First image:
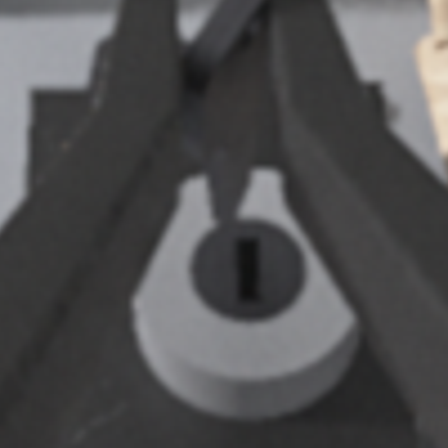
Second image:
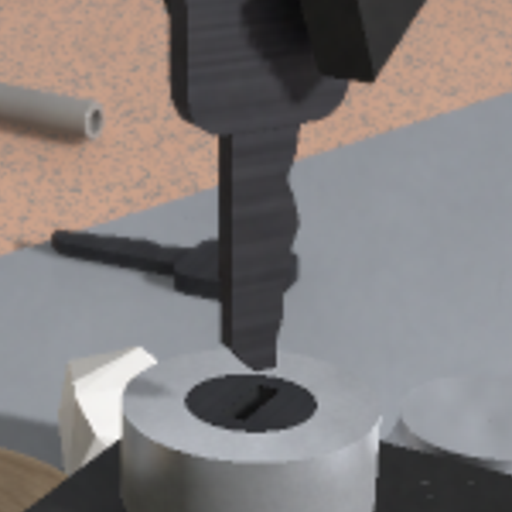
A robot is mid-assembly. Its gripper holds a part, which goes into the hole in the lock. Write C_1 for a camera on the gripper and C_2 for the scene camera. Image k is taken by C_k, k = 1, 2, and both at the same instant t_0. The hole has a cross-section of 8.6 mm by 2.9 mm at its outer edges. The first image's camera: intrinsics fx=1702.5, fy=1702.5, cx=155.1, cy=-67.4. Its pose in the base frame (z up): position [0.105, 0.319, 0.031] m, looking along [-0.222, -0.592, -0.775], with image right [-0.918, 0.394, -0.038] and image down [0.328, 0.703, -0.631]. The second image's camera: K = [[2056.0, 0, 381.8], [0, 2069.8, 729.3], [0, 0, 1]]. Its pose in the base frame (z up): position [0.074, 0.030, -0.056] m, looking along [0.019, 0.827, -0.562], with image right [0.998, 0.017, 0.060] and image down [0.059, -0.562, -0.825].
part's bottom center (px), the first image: (224,216)
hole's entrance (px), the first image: (248,269)
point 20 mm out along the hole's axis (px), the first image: (249,182)
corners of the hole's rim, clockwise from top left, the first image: (235,237), (258,237), (261,301), (237,302)
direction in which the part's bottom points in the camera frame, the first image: [0.00, 0.61, 0.79]
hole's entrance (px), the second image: (251,402)
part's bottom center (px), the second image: (259,365)
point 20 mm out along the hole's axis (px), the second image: (255,221)
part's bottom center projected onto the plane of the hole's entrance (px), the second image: (258,421)
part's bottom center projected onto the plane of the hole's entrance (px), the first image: (225,242)
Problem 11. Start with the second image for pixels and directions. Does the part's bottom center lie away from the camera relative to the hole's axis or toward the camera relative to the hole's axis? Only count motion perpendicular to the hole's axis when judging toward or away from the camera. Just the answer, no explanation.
toward
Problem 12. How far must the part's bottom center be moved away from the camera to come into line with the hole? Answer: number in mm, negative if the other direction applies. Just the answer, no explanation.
4
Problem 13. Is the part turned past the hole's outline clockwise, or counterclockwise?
clockwise
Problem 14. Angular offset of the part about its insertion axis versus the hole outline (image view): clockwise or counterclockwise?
clockwise
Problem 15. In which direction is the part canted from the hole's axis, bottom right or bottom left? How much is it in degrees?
1° right
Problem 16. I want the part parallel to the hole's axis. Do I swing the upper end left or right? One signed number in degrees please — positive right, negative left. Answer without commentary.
1
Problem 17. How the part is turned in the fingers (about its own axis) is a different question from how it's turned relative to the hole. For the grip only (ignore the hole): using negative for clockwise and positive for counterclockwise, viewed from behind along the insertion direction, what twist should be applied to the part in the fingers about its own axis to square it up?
32°
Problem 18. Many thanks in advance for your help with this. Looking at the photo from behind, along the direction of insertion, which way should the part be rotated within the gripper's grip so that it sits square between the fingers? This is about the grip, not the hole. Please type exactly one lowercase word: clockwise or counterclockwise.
counterclockwise
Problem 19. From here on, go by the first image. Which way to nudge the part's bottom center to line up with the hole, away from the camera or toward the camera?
toward
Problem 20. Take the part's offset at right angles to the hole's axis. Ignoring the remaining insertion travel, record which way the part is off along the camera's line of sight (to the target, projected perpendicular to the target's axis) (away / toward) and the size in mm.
Away, 4 mm
